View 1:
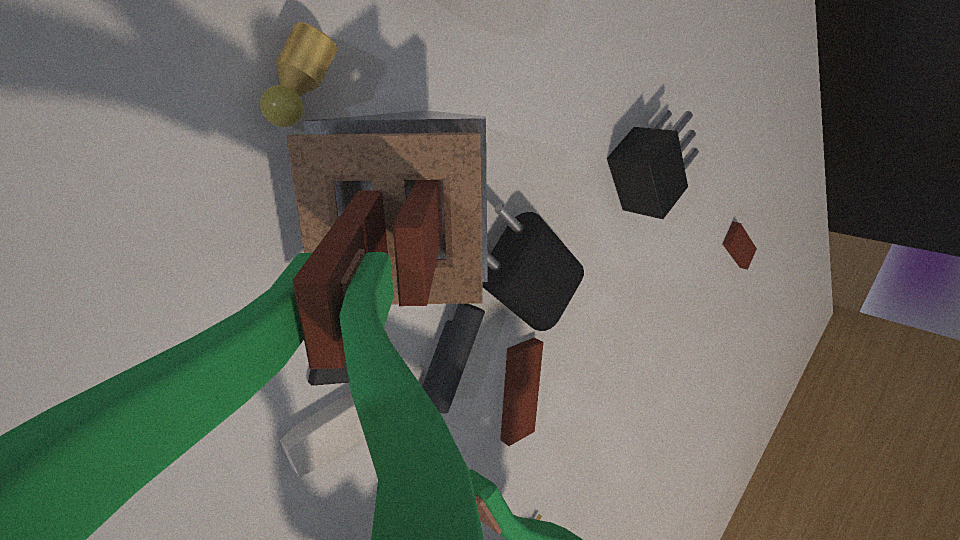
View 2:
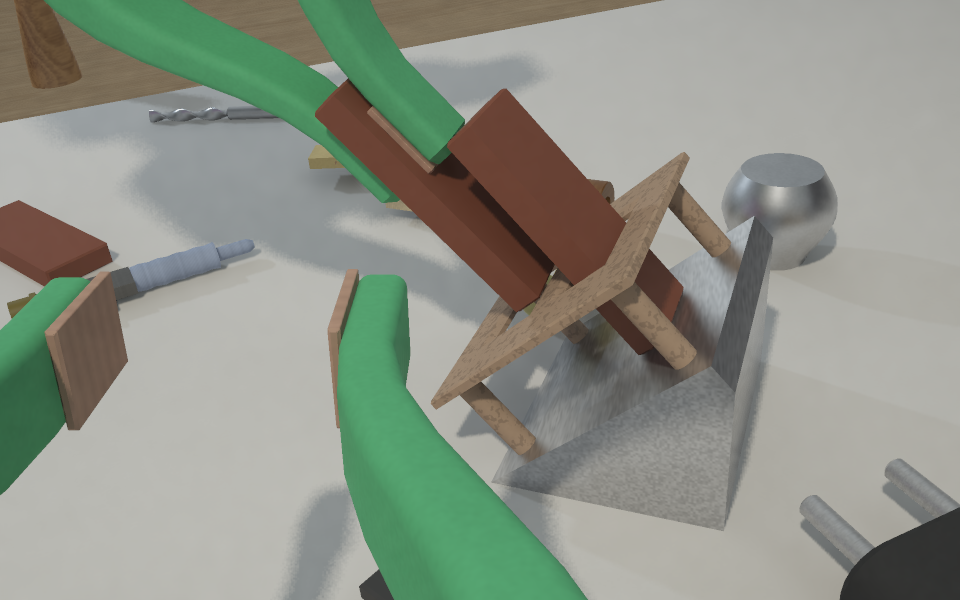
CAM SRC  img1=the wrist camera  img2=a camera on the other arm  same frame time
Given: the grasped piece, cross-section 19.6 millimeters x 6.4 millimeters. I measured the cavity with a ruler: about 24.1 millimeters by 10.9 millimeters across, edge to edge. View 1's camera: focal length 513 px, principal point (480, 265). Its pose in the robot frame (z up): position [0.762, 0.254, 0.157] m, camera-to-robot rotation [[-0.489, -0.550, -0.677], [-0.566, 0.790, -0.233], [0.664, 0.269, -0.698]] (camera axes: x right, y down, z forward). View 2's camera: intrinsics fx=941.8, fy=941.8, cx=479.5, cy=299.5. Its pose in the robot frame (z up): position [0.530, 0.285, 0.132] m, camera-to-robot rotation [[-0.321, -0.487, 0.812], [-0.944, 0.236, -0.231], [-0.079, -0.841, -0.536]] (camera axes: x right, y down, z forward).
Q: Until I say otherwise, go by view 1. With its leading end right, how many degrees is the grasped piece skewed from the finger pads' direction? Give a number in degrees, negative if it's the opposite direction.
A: 0

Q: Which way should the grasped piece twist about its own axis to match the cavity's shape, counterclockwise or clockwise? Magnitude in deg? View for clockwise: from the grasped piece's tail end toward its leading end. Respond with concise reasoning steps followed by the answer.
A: Across its leading end, its midline runs from (364, 223) to (383, 223)
Matched to the cavity, that would run from (364, 223) to (383, 223)
So it's rolled about 0°
Final answer: 0 degrees

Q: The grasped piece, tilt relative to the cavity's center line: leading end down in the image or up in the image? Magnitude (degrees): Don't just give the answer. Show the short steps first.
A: Leading end at (374, 223)
50 mm back along its center line: (325, 313)
If it were straight, that would be at (324, 299)
The difference has a component of 14.7 px down in the image
At about 4.65 px/mm, that's 14.7 / 4.65 = 3.2 mm
Its tail end leans asin(3.2 / 50) = 4° that way, so its leading end points up in the image
Final answer: 4 degrees up

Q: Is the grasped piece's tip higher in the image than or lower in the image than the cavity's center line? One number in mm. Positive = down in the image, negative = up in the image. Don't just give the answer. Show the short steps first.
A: Leading end at (374, 223), cavity at (356, 223)
Gap along the axis ≈ 1.0 mm
Pushed straight in, it lands at (374, 222)
Its miss has a component of 0.8 px up in the image
Scale that way ≈ 3.37 px/mm
Offset = 0.8 / 3.37 = 0.2 mm
Final answer: -0.2

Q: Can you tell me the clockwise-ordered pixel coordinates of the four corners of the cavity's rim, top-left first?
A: (331, 181), (371, 181), (378, 262), (341, 262)

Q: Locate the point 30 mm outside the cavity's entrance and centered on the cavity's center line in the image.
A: (326, 261)

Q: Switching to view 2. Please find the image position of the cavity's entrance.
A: (527, 295)

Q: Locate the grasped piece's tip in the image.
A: (542, 278)

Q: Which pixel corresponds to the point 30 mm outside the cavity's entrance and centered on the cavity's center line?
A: (427, 188)

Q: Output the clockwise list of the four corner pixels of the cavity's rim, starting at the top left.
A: (527, 278), (562, 253), (526, 314), (489, 338)

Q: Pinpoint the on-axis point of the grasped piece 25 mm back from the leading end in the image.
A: (455, 192)

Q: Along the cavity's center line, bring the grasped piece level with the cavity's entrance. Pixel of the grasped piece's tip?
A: (545, 282)
